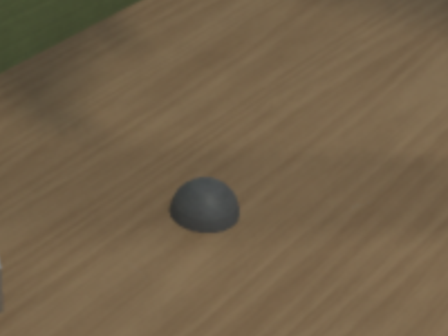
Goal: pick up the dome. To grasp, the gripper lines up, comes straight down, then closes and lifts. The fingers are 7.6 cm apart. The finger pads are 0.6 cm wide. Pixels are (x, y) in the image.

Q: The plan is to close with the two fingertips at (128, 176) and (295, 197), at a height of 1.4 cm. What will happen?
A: It slips out as the fingers close.
